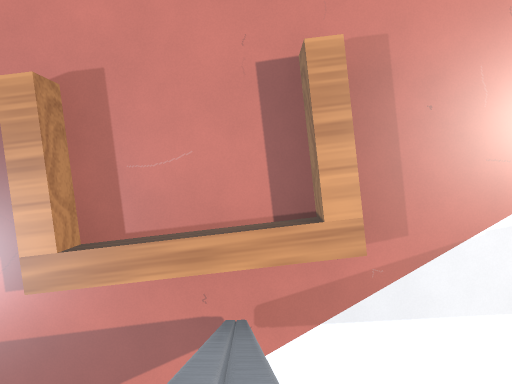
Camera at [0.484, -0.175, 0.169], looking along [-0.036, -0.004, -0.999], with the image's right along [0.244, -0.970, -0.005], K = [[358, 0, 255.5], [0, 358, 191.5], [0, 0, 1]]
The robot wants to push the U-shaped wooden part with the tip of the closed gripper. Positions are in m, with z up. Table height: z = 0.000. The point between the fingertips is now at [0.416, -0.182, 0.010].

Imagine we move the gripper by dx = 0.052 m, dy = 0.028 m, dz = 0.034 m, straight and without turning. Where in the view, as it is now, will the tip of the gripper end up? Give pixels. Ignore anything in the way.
[188, 210]

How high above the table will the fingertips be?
0.044 m

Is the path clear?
Yes
